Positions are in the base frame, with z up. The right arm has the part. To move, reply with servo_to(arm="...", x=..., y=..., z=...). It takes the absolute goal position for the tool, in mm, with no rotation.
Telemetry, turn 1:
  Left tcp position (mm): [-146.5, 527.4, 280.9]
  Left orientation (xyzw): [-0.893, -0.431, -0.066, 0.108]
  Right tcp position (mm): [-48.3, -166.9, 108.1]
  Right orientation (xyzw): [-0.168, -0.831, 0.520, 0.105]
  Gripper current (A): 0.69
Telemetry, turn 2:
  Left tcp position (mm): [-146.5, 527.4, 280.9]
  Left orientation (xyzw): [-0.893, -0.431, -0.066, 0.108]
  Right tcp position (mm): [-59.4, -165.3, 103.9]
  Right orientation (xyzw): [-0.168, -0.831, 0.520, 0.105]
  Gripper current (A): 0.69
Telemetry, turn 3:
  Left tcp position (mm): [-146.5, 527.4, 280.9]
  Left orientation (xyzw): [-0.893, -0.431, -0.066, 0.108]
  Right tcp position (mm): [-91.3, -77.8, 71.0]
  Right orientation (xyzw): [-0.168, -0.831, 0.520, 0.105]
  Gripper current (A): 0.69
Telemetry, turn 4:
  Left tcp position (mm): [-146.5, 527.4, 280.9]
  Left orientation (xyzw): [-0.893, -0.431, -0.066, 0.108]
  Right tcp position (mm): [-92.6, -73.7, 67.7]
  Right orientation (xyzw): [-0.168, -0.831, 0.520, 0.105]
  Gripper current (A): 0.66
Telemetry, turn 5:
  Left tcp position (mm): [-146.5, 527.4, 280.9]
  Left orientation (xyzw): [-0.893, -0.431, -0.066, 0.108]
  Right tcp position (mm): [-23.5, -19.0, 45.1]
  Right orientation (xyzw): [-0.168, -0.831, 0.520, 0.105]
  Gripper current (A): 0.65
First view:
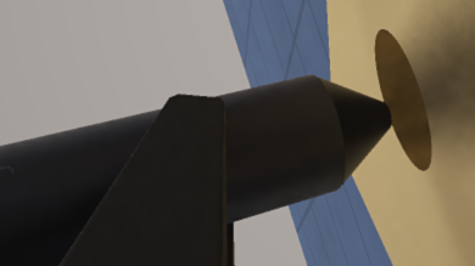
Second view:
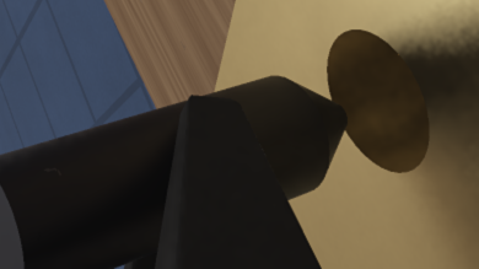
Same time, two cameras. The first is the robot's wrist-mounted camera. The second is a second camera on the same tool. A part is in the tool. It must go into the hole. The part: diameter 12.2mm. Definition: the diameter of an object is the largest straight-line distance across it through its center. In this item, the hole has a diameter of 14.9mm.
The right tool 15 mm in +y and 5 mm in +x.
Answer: servo_to(arm="right", x=-18.5, y=-4.0, z=45.1)

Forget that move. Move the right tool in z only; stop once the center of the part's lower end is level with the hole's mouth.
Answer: servo_to(arm="right", x=-23.5, y=-19.0, z=44.7)
